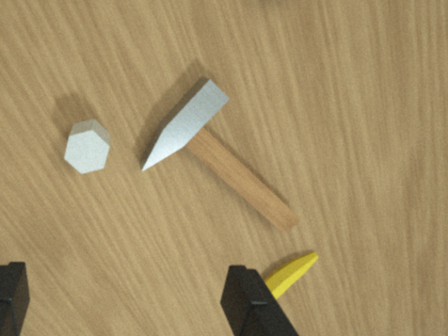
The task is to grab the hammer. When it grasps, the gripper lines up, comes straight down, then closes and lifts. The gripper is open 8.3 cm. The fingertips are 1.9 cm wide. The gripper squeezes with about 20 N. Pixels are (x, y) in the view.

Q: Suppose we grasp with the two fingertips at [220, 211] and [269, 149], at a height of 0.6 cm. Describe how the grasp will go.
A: It swings in the fingers, since they grip too far from its center of mass.
